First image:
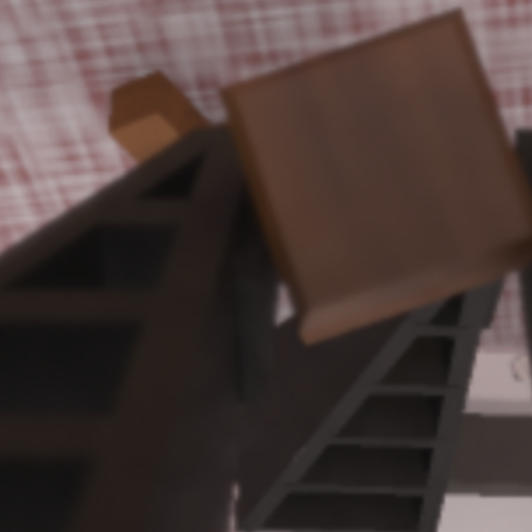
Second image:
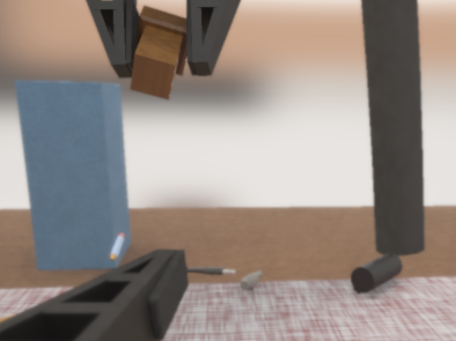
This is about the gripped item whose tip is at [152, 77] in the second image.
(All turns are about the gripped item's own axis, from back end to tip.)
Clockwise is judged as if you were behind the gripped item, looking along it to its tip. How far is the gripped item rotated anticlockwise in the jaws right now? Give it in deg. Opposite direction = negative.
19
